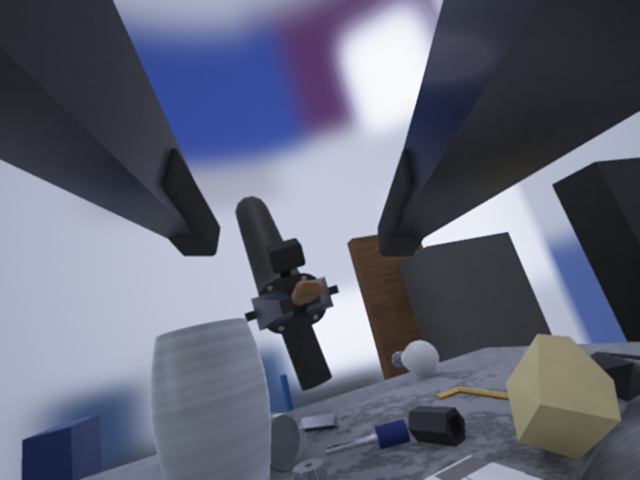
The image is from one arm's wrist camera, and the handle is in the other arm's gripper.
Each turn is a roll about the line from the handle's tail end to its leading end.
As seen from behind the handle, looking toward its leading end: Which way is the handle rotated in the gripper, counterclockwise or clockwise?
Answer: Counterclockwise
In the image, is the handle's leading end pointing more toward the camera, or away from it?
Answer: Toward
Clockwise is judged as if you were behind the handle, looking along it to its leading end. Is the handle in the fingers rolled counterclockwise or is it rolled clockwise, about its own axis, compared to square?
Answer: Counterclockwise
